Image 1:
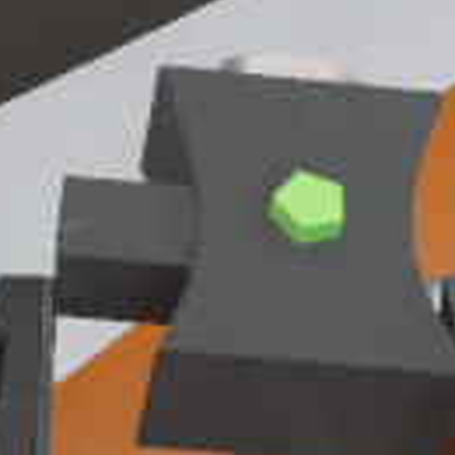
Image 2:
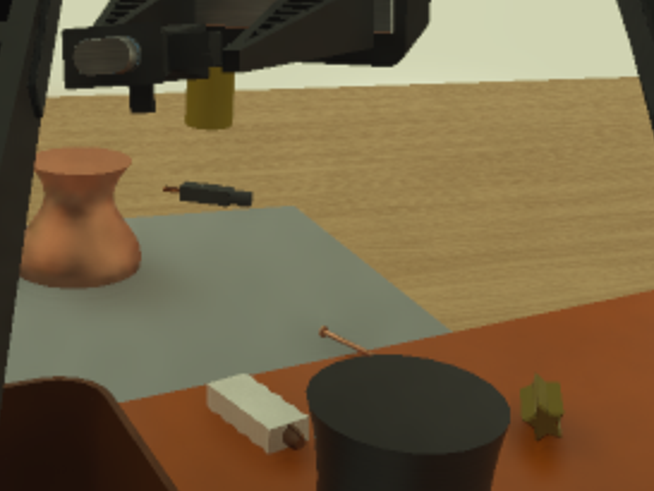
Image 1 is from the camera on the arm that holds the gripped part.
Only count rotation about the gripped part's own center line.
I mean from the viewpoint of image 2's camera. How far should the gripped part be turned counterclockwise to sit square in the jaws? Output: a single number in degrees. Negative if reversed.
-7
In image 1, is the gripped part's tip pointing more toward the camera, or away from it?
away
